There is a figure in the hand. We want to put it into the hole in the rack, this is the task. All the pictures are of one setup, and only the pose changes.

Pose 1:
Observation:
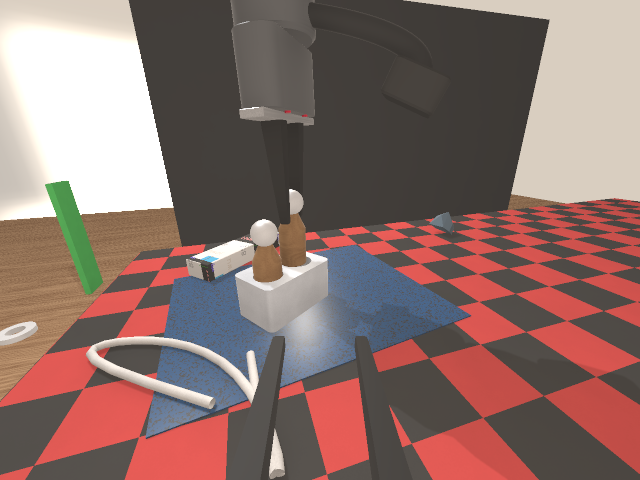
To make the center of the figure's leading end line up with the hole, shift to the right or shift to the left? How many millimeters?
4.5 mm right

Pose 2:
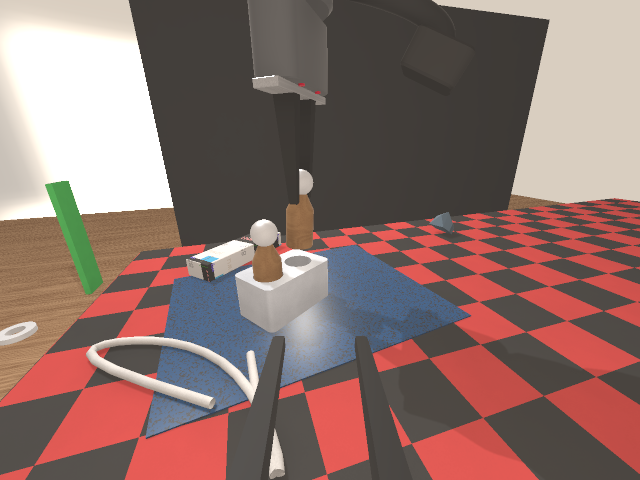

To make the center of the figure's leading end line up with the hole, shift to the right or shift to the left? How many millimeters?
2.4 mm left

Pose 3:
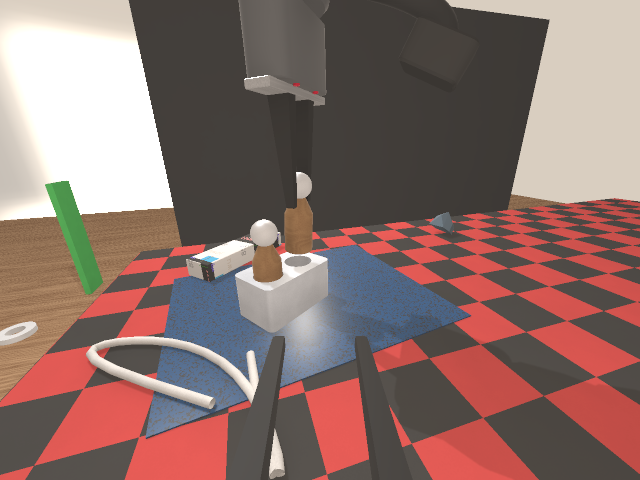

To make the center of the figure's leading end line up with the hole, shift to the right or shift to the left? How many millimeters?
1.4 mm left

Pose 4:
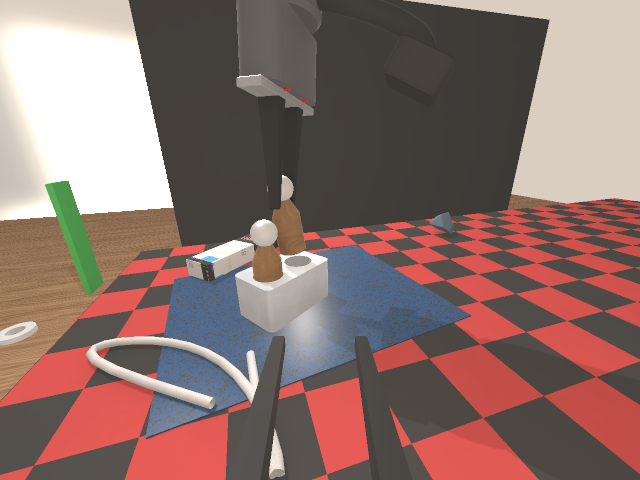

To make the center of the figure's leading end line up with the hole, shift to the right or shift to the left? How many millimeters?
4.2 mm right

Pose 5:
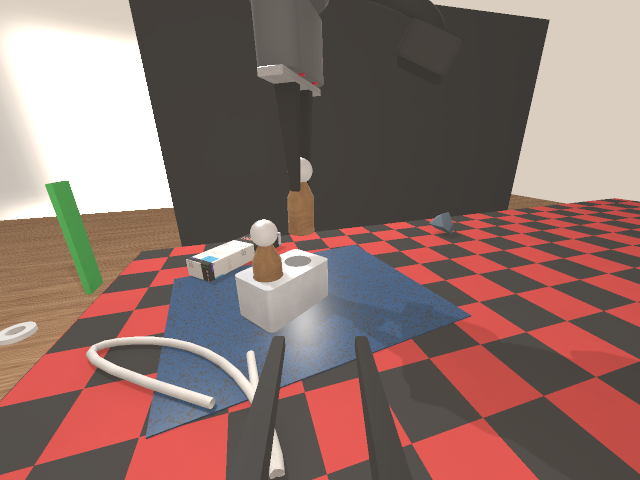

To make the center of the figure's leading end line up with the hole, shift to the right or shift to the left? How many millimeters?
5.2 mm left

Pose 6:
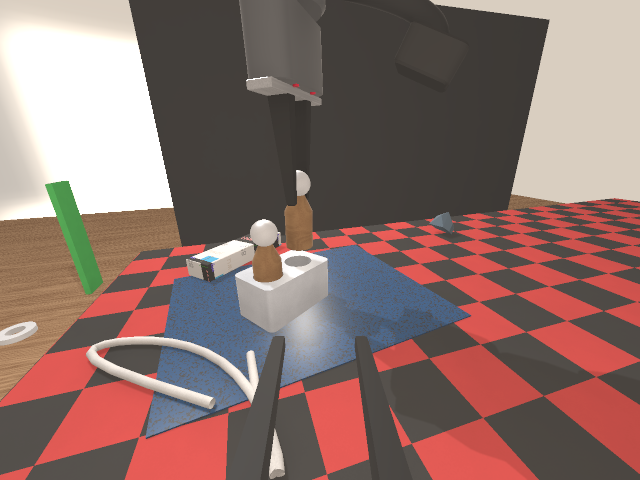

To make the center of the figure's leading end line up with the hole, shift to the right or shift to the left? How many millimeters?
2.5 mm left

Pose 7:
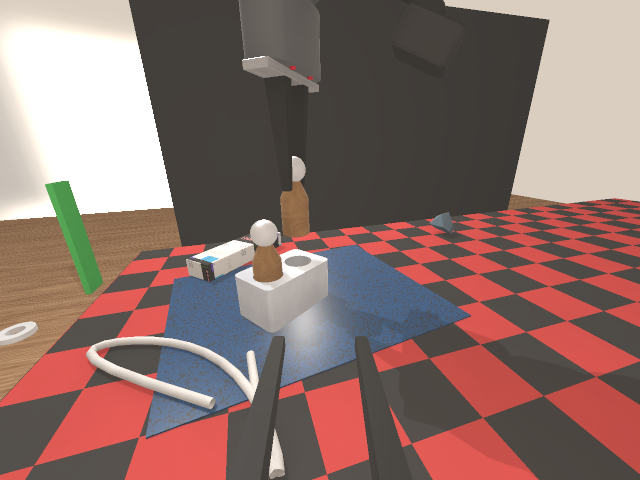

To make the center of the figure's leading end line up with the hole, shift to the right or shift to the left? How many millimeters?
0.0 mm

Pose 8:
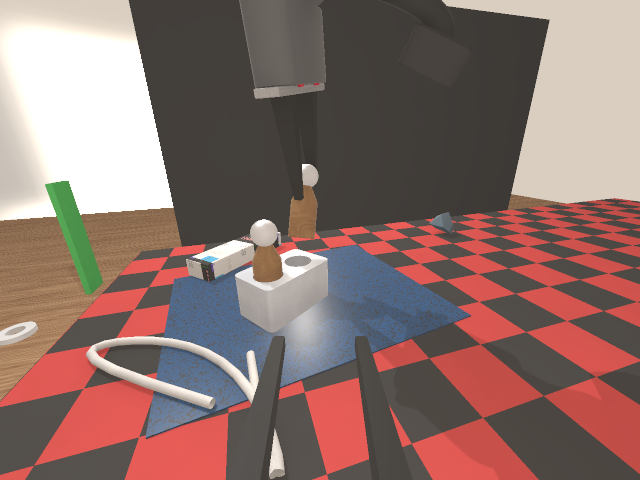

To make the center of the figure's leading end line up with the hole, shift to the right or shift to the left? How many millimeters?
4.6 mm left
